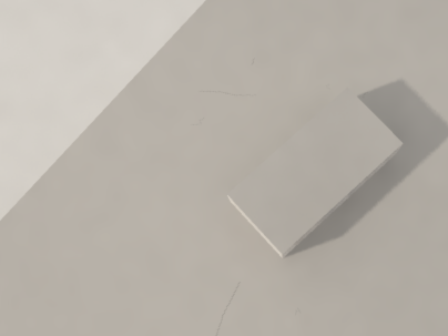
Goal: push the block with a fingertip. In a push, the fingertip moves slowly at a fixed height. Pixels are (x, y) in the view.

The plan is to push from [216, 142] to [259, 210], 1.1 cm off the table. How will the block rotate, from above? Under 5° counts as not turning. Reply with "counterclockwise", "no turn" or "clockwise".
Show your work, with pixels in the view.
In the view, it goes mostly down.
The center of mass is at [314, 173].
The push's line passes left of the center of mass.
Pushing down, left of the center of mass, turns it counterclockwise.
Answer: counterclockwise
